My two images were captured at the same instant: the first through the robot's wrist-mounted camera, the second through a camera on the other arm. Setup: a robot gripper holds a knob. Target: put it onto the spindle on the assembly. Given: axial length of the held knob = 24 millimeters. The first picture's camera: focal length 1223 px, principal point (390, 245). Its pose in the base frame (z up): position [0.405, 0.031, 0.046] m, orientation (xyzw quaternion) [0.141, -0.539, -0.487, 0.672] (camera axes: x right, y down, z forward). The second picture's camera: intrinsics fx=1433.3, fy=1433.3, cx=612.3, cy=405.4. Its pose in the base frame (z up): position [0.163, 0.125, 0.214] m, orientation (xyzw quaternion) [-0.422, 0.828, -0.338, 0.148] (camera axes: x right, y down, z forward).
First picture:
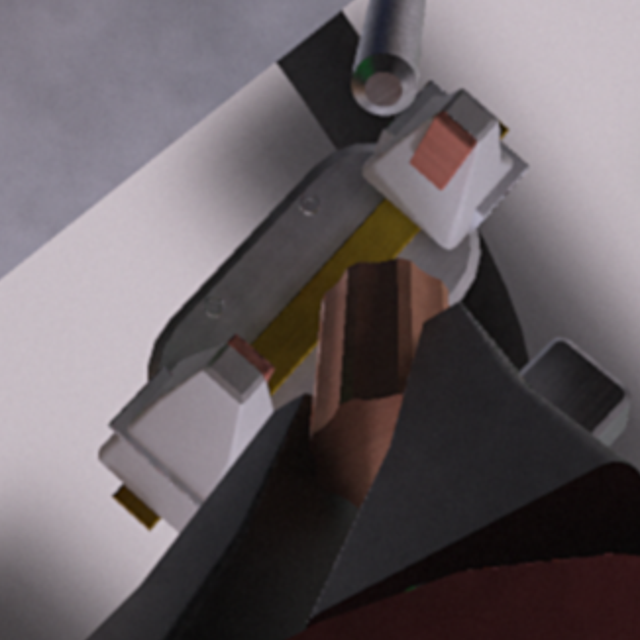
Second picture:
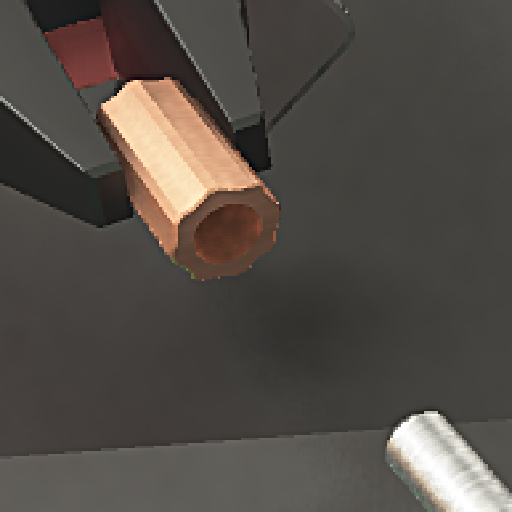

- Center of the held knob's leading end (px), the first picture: (387, 311)
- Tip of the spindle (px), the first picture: (383, 90)
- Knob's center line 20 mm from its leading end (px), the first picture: (386, 428)
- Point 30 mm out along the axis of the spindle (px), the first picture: (365, 204)
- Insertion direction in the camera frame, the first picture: [0.06, -0.50, 0.86]
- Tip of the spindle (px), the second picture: (408, 431)
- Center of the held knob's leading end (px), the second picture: (227, 234)
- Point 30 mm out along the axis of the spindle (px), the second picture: (284, 288)
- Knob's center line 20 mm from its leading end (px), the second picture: (159, 142)
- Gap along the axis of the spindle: 0.0295 m
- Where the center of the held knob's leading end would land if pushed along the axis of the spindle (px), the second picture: (352, 379)
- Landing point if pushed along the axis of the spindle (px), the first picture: (400, 186)
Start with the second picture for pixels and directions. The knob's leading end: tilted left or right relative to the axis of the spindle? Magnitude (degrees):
Left, 3°
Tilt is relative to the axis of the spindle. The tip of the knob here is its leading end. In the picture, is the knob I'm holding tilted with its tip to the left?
Yes
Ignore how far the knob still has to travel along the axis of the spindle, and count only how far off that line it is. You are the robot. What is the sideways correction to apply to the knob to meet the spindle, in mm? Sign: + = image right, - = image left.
+1.0 mm
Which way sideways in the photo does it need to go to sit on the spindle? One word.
right
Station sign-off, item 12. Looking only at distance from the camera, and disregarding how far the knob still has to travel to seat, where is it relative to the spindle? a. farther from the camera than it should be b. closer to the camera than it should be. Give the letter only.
b
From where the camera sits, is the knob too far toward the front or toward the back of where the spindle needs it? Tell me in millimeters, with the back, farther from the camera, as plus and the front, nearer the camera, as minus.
-13.6 mm
